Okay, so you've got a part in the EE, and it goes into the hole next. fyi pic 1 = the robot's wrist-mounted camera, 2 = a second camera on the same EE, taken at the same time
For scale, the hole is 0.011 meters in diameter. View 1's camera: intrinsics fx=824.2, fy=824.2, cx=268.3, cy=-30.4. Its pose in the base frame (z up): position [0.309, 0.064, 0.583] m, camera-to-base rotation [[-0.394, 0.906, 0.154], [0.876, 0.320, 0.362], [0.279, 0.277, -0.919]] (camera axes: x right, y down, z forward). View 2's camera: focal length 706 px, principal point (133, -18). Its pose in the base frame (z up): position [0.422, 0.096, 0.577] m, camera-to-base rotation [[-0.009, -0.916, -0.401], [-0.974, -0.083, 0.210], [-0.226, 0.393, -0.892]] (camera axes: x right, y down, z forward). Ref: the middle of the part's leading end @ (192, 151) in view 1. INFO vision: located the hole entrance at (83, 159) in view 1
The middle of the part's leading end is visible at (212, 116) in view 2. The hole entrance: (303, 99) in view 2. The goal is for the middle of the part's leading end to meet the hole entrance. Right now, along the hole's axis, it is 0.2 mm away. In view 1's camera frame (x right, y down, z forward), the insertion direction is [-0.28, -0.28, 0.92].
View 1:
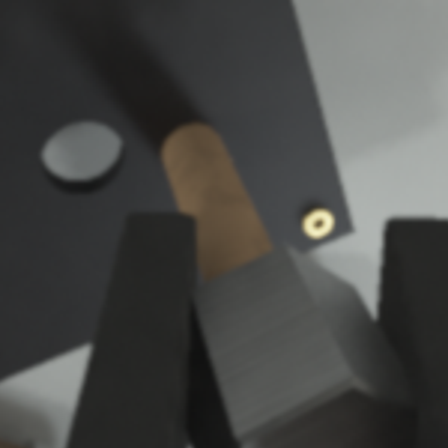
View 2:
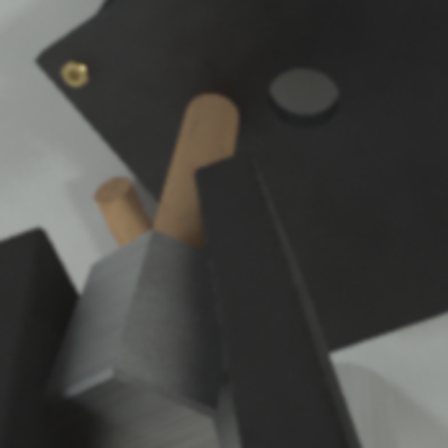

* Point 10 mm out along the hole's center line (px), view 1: (89, 198)
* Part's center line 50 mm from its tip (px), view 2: (148, 394)
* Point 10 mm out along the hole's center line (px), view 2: (302, 136)
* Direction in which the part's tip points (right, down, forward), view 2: [0.23, -0.39, 0.89]
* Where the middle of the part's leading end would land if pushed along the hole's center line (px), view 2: (212, 115)
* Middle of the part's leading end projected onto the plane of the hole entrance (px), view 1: (192, 151)

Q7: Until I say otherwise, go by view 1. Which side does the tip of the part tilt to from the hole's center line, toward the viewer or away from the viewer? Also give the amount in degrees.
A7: 0 deg

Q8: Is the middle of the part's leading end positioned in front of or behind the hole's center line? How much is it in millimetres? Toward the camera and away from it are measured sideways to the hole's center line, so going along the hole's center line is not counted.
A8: Behind, 4.0 mm

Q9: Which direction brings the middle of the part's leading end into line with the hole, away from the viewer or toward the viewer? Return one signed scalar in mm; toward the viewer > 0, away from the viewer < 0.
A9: 4.0

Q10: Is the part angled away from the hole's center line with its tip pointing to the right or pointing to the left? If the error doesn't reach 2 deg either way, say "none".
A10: none

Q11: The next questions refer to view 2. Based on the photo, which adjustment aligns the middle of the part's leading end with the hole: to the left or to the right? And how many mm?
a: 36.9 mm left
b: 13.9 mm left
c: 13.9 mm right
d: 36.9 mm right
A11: c

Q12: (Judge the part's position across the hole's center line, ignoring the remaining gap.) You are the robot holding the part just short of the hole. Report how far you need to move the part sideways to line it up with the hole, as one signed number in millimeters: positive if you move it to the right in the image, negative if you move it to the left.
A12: +13.9 mm
